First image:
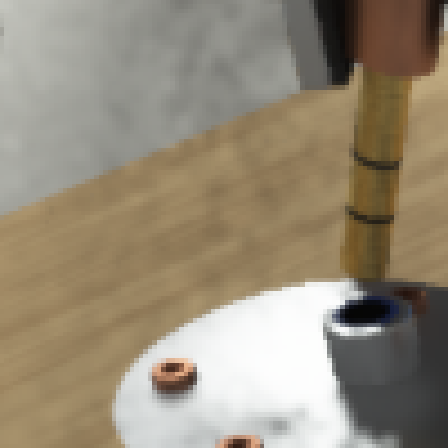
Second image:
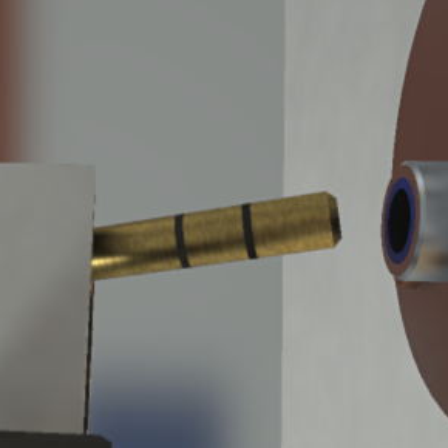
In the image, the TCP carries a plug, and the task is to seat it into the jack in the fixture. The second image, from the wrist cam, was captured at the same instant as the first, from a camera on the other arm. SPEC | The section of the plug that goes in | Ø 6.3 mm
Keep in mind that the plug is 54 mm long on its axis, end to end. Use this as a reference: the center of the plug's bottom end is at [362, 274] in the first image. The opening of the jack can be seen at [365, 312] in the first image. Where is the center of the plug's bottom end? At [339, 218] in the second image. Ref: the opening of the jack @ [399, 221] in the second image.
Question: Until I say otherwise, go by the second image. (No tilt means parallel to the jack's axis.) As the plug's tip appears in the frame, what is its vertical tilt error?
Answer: Tip tilted up
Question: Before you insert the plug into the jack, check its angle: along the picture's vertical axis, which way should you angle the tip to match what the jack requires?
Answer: Down
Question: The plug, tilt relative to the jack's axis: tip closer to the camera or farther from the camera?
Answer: closer
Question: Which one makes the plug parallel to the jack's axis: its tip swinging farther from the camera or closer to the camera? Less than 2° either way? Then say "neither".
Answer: farther
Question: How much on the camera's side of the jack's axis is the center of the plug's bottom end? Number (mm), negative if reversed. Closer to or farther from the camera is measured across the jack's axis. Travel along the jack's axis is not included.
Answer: -1.3
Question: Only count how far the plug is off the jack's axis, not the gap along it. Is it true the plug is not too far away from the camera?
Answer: No
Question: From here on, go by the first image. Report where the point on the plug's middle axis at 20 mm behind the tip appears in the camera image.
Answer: [380, 131]
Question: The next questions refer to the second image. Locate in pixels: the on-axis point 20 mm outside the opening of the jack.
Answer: [210, 216]
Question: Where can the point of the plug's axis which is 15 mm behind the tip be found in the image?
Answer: [201, 238]
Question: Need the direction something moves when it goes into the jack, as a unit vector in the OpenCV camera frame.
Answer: [1.00, 0.03, -0.08]
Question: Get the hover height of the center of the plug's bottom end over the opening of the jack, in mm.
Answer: 5.9
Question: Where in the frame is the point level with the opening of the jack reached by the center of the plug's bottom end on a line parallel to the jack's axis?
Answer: [395, 219]
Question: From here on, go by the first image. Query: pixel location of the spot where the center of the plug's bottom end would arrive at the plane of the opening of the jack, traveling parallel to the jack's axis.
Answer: [371, 315]
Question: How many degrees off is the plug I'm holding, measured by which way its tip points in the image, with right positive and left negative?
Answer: -17°
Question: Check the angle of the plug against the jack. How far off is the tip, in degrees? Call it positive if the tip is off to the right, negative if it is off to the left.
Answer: -17°
